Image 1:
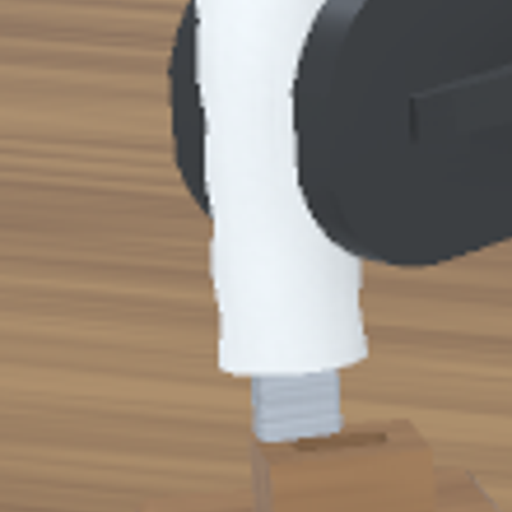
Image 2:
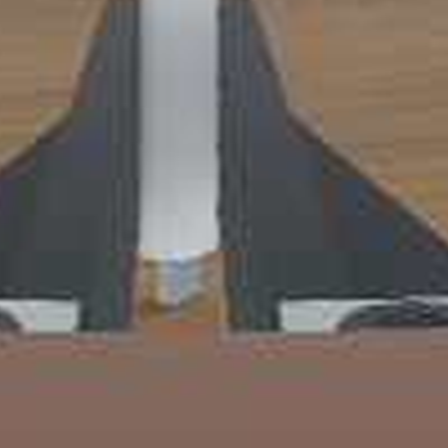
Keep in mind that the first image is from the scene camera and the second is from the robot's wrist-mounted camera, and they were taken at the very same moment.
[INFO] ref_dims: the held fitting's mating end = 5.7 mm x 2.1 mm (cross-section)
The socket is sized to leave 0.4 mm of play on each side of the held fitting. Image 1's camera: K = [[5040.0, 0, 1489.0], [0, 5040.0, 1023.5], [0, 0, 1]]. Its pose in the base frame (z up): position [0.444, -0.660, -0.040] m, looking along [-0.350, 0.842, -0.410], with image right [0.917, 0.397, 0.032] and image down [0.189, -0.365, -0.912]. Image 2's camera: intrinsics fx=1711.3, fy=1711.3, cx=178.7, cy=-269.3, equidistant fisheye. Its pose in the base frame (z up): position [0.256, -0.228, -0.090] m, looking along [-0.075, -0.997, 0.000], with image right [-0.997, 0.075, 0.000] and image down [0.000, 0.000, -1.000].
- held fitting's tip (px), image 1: (298, 433)
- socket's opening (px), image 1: (340, 441)
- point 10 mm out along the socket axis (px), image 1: (330, 297)
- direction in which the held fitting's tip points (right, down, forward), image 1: [-0.03, 0.91, 0.41]
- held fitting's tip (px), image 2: (179, 295)
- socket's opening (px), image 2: (156, 306)
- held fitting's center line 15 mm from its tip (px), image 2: (179, 151)
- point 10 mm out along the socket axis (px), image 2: (156, 210)
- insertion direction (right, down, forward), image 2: [0.00, 1.00, 0.00]
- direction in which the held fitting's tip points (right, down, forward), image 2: [0.00, 1.00, 0.00]
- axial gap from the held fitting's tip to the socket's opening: 0.6 mm
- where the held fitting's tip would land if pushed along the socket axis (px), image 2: (179, 301)
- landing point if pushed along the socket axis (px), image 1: (299, 441)
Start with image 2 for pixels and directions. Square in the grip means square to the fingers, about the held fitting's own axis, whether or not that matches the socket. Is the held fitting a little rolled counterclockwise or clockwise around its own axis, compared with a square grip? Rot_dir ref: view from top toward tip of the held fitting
clockwise
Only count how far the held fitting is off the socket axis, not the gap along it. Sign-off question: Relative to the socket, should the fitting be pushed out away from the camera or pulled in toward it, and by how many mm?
In toward the camera, 1.5 mm
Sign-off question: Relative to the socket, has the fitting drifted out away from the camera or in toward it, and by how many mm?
Out away from the camera, 1.5 mm
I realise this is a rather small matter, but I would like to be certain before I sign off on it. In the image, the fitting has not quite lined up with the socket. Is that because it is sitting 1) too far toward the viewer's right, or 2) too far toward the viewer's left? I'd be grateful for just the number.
1
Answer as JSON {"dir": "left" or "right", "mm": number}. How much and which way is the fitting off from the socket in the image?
{"dir": "right", "mm": 2.2}
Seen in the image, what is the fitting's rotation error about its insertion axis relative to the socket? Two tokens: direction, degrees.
anticlockwise 8
